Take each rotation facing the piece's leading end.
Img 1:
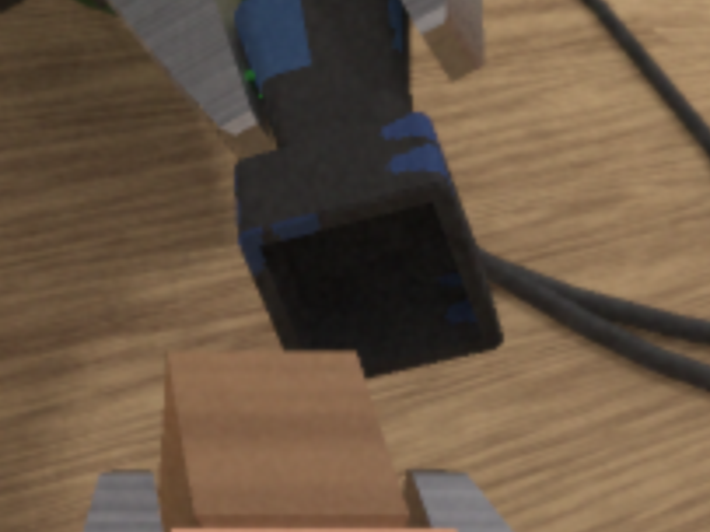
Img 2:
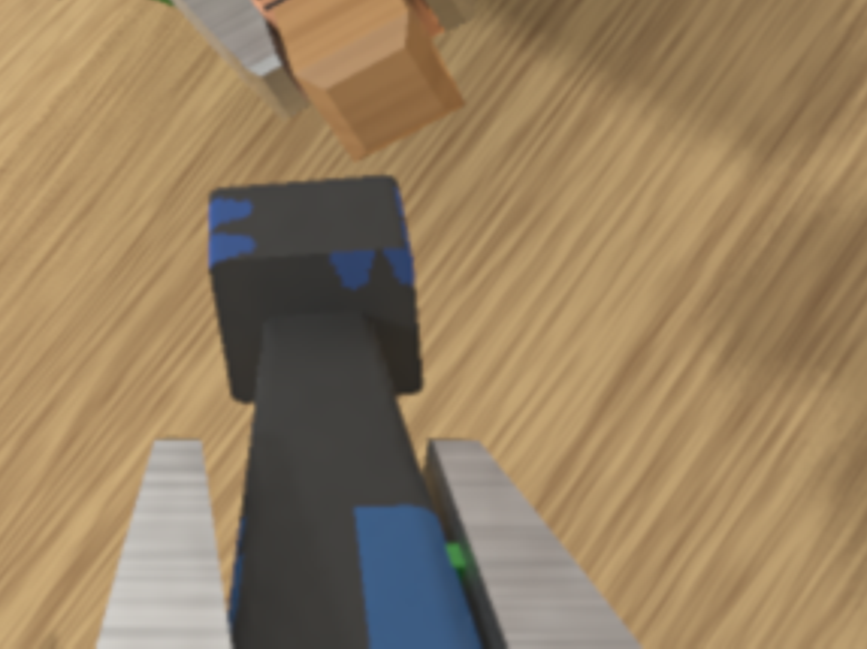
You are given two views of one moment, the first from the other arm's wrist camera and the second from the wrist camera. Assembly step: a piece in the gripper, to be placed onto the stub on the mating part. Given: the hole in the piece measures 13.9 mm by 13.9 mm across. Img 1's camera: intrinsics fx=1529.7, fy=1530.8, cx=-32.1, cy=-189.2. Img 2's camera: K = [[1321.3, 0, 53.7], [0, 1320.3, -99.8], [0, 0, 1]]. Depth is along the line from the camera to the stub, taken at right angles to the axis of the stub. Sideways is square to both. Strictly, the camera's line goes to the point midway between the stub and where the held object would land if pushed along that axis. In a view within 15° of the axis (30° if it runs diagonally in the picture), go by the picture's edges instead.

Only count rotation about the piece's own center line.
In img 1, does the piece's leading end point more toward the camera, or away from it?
toward

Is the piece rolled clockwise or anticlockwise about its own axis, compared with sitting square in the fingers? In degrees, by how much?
clockwise, 11°
